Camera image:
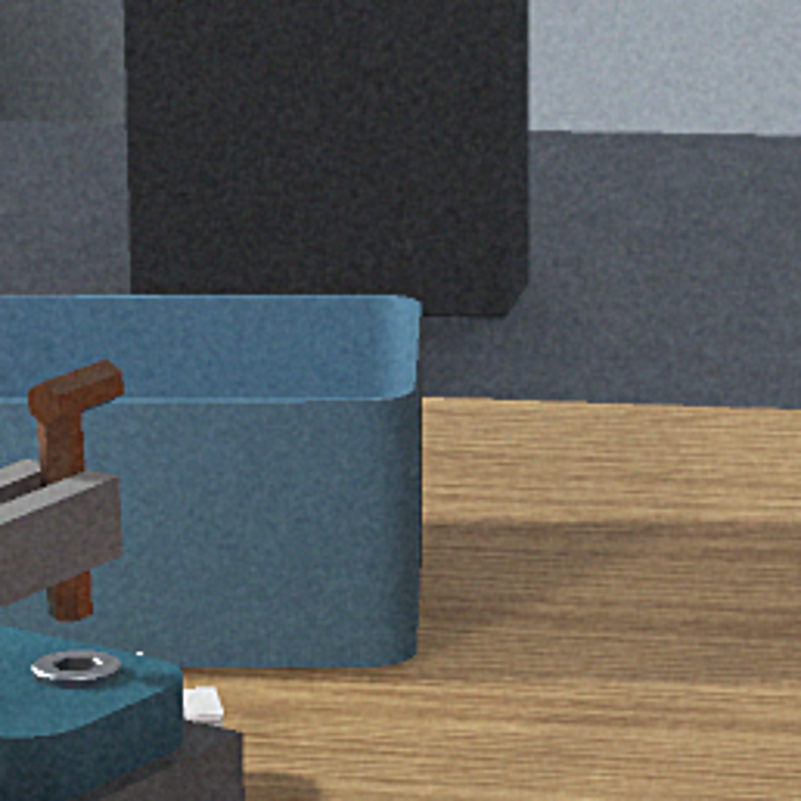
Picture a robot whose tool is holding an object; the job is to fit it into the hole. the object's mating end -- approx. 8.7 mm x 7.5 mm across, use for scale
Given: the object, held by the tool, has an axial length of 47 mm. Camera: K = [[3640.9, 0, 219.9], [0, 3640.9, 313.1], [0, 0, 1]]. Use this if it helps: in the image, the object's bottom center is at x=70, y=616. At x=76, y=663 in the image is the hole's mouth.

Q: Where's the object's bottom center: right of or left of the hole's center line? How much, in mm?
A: Left, 0.9 mm
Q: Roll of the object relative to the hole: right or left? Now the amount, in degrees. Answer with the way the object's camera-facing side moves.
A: Unclear from this view: somewhere between 7° left and 25° right. A closer look or another angle would help.
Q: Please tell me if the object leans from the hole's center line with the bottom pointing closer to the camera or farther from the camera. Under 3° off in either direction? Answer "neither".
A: neither
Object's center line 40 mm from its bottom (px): x=59, y=414
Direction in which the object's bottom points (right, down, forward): [0.04, 0.97, 0.23]
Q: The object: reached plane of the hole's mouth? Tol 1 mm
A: No
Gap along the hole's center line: 8.1 mm
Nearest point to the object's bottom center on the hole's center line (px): x=75, y=622
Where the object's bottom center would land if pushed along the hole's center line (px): x=71, y=657
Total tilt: 2°
